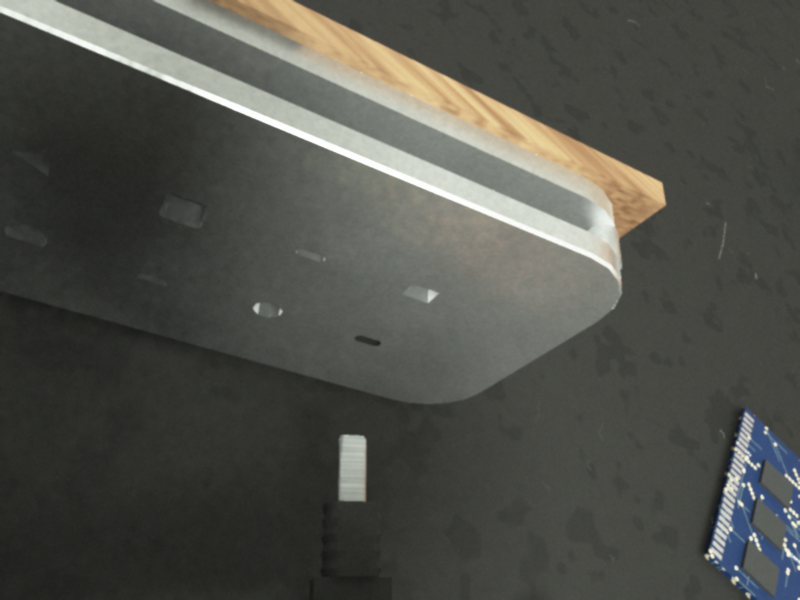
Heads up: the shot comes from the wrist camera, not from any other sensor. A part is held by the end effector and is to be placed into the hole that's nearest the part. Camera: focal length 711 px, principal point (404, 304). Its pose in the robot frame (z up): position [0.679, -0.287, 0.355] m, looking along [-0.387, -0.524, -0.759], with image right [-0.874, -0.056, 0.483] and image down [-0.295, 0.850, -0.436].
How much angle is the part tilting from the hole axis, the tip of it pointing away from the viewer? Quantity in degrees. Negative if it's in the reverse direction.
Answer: -6
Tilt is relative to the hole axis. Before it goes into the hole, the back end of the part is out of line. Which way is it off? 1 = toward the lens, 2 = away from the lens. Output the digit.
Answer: 2
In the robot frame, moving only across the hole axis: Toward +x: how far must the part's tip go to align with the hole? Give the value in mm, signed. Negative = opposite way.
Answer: -3
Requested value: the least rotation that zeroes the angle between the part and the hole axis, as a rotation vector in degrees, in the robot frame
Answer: [3, 0, -7]
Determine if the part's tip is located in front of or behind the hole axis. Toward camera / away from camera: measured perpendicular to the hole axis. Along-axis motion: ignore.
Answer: In front
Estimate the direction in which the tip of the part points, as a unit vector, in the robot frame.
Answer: [0.12, -0.99, 0.06]
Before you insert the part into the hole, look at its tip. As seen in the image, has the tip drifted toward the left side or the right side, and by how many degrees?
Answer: The left side, 5 degrees
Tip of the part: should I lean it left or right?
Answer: Right.
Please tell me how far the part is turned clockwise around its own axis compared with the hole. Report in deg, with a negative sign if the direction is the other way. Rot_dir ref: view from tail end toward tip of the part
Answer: -15
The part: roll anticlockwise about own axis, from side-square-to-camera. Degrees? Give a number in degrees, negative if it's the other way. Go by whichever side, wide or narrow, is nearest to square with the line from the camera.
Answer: -10
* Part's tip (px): (352, 436)
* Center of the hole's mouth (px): (367, 340)
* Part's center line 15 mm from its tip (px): (350, 534)
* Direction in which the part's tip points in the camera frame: [-0.02, -0.90, 0.43]
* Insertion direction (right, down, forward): [0.06, -0.85, 0.52]
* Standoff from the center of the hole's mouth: 20 mm
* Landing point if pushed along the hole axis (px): (363, 329)
